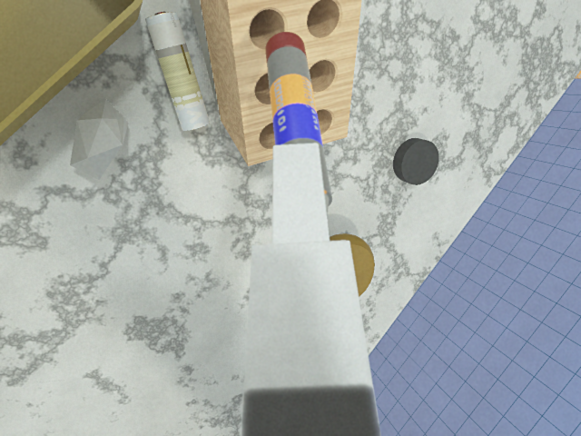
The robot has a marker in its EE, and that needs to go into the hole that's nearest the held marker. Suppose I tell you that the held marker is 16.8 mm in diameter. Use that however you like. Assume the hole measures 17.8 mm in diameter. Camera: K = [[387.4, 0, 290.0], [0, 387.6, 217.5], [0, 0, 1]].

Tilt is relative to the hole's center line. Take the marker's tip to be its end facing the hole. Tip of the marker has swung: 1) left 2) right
2

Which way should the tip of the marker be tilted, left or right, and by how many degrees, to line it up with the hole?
Left, 18 degrees

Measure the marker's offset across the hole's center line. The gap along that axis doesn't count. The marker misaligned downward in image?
No

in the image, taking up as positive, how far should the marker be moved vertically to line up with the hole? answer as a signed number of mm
-1 mm

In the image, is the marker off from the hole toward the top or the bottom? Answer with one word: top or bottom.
top

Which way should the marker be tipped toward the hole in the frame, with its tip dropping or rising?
dropping

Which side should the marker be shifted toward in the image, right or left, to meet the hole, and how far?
Right, 1 mm
